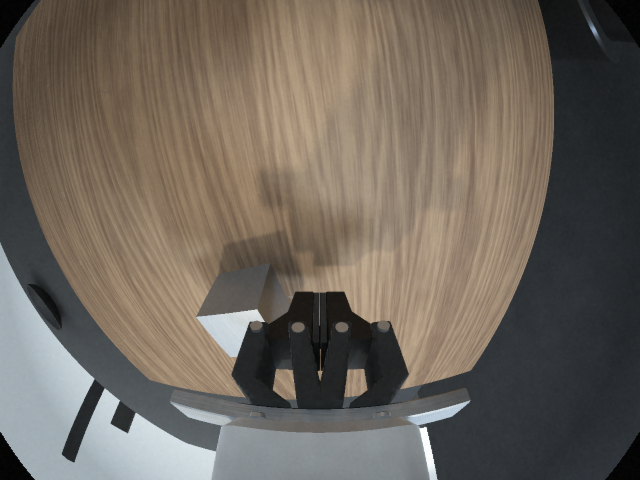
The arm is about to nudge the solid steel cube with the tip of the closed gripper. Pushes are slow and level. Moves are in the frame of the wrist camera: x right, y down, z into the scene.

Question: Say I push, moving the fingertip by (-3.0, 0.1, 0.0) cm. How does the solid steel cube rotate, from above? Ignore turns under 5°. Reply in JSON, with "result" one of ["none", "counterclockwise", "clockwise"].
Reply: {"result": "counterclockwise"}
